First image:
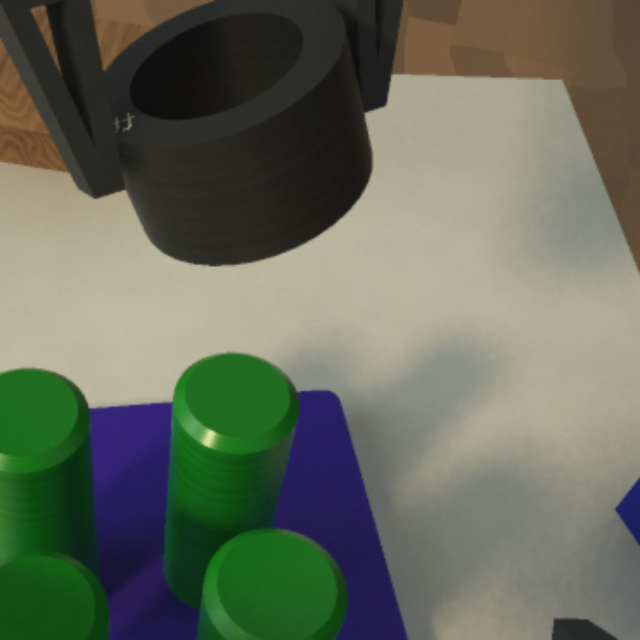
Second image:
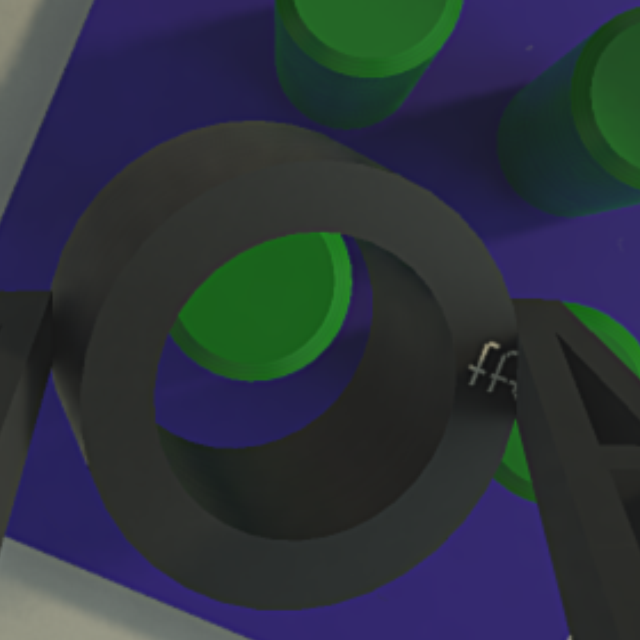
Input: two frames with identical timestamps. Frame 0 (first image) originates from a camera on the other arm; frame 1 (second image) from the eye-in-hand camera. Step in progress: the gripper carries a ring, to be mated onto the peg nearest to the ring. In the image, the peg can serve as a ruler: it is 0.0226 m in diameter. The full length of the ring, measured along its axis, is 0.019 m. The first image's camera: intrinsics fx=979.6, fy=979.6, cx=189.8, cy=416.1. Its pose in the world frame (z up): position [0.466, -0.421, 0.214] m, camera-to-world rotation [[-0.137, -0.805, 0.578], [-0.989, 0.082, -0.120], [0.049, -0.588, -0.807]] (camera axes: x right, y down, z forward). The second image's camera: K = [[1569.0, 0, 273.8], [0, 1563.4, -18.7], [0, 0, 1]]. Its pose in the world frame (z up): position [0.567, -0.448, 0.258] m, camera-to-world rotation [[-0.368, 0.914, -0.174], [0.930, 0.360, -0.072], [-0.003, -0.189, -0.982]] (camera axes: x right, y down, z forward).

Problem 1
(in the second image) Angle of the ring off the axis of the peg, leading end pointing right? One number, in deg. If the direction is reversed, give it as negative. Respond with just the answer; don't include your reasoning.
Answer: -16

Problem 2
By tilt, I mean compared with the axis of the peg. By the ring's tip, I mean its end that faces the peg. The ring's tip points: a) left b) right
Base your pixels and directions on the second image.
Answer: a

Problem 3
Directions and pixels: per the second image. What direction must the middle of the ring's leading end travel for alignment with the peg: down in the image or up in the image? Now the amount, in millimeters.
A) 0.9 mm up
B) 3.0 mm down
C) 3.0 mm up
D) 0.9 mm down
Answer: C

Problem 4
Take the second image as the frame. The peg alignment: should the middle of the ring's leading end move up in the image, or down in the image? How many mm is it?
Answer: up, 3.0 mm

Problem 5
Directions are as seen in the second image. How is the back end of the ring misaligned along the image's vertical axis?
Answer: Tilted down

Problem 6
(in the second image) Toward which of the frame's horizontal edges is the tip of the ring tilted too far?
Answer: Toward the top edge

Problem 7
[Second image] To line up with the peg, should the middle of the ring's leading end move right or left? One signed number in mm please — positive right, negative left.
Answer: 0.0

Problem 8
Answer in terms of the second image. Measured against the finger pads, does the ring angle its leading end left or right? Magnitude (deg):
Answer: left, 16 degrees
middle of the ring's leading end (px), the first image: [254, 184]
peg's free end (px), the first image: [237, 394]
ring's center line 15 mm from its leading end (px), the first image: [224, 92]
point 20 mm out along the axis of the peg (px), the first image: [248, 318]
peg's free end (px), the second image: [252, 279]
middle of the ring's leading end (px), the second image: [244, 315]
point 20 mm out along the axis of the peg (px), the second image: [249, 279]
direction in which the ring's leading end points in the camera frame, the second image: [-0.26, -0.07, 0.96]
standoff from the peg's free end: 45.0 mm
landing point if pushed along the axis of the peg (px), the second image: [253, 307]
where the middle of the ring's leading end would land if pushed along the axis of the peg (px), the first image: [228, 382]

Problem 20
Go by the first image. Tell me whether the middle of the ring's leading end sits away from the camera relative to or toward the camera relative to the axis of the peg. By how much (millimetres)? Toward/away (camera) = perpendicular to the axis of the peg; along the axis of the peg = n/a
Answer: away, 2.4 mm
